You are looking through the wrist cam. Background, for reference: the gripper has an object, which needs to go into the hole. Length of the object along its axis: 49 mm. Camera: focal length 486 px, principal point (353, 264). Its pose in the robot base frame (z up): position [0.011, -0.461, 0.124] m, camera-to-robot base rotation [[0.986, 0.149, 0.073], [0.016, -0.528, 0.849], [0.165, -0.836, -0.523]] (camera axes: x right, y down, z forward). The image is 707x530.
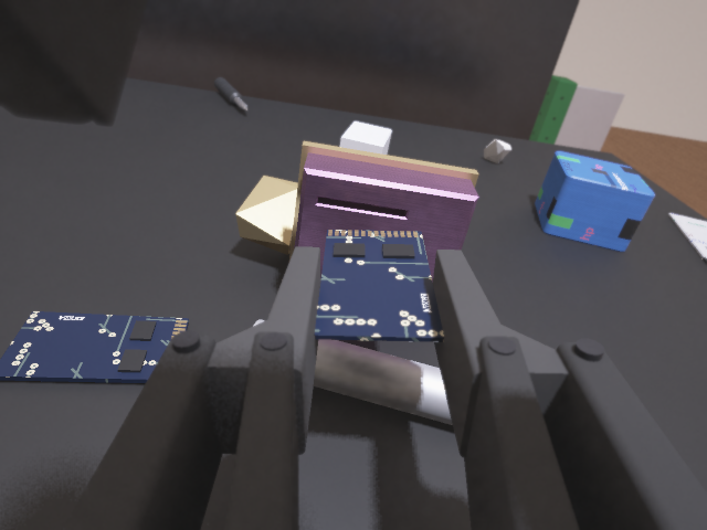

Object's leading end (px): (374, 232)
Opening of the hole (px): (362, 208)
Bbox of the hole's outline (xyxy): [317, 197, 407, 218]
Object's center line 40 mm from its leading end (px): (378, 312)
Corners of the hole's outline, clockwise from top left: (318, 197), (407, 212), (405, 218), (317, 203)
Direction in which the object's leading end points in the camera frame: [0.01, -0.54, 0.84]
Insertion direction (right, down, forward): [0.02, -0.53, 0.85]
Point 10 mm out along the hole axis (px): (362, 221)
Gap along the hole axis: 13.0 mm
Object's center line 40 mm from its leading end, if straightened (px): (377, 311)
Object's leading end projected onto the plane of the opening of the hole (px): (373, 213)
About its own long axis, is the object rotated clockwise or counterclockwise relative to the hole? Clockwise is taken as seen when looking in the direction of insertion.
Counterclockwise
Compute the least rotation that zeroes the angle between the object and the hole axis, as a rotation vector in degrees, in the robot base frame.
[-1, 0, 0]
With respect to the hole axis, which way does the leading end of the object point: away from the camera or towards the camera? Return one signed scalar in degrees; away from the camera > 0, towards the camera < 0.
-1
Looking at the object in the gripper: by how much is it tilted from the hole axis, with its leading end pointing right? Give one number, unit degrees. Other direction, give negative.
0
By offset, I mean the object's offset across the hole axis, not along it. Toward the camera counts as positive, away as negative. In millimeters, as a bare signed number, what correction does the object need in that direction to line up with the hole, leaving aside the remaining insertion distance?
2.3
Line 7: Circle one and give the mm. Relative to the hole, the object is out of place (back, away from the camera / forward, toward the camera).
Back, away from the camera, 2.3 mm
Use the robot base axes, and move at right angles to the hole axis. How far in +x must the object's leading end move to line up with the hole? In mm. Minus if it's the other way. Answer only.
-4.0
